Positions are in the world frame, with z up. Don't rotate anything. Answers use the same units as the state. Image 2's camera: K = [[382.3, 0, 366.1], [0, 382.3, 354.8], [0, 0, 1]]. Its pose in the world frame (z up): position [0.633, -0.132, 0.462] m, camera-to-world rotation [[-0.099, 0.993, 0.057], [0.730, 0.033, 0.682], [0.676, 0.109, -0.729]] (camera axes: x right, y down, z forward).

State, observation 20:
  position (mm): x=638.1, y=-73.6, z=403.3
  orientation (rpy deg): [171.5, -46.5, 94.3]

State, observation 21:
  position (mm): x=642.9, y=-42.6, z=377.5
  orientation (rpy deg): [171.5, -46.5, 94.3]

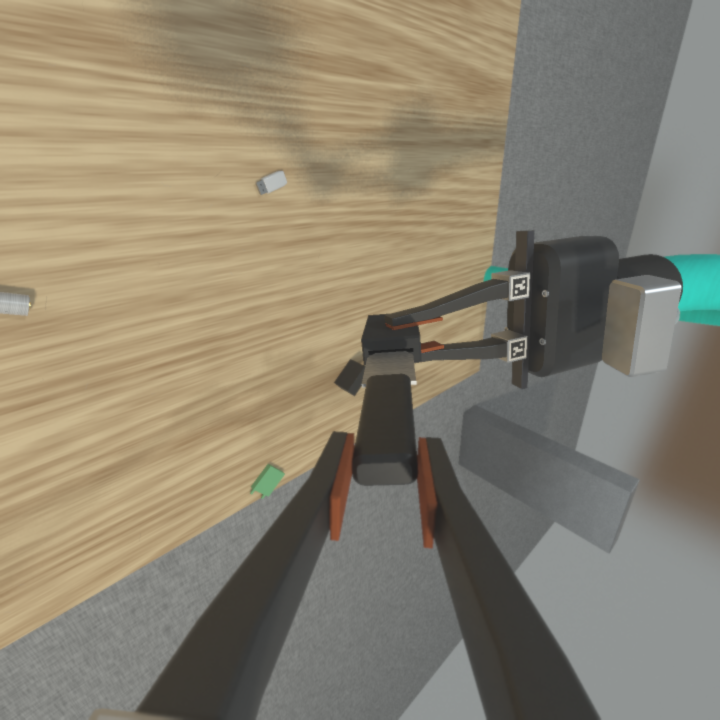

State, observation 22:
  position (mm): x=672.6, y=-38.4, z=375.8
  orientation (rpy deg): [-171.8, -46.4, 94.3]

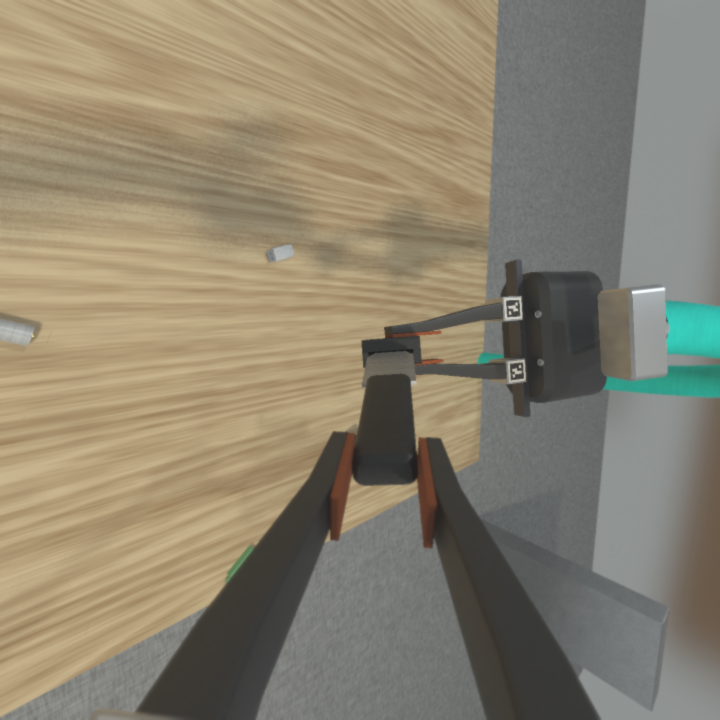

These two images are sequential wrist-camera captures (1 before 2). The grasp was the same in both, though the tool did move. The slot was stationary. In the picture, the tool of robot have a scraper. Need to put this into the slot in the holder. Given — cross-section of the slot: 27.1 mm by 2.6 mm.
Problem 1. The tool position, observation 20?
x=638.1, y=-73.6, z=403.3

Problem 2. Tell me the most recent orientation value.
[-171.8, -46.4, 94.3]
